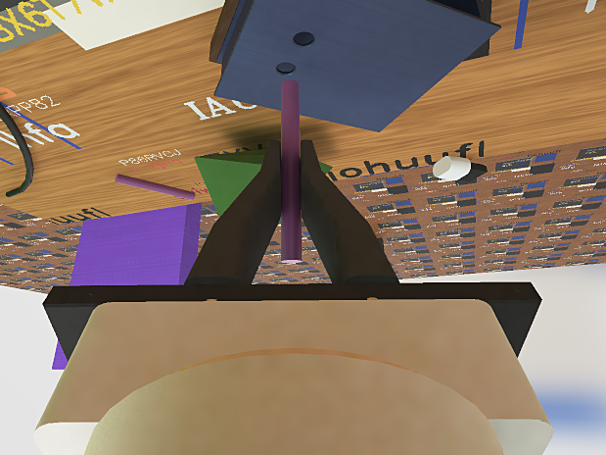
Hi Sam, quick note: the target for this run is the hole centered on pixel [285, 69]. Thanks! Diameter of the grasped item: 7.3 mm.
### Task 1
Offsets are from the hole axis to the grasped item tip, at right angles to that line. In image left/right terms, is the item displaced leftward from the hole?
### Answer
No
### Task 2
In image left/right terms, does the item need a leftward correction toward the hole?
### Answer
Yes
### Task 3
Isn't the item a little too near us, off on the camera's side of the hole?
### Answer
Yes
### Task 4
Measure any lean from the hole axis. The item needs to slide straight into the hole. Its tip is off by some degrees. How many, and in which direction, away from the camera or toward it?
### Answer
5.3 degrees, toward the camera.
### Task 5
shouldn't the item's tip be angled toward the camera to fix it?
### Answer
no
